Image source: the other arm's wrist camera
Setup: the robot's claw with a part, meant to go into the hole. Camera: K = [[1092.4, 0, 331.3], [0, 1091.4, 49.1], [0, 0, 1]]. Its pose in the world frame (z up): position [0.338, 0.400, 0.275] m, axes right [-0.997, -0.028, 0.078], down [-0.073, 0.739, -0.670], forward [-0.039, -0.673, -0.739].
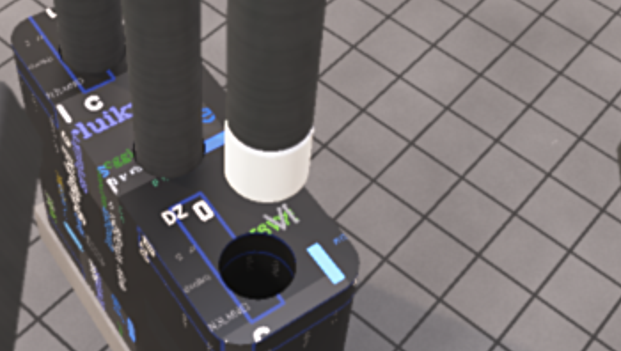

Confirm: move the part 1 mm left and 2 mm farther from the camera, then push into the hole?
Yes. It's already straight, so go ahead.
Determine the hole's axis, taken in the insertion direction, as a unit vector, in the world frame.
[0.00, 0.00, -1.00]
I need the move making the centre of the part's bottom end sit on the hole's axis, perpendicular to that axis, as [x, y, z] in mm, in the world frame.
[0.8, -2.3, 0.0]
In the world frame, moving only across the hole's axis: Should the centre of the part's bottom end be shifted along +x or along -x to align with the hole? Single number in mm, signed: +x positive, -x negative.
+1
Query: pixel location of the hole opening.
(257, 265)
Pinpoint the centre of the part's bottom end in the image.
(266, 170)
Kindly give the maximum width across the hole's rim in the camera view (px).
78
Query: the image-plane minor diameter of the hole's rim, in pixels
68
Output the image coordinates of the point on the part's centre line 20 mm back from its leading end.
(271, 93)
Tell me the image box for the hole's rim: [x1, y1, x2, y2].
[218, 231, 296, 300]
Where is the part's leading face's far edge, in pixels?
(268, 142)
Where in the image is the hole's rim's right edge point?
(296, 266)
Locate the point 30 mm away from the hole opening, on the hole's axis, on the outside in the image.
(262, 172)
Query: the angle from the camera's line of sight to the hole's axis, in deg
31.0
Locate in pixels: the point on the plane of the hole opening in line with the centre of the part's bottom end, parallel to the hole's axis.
(260, 275)
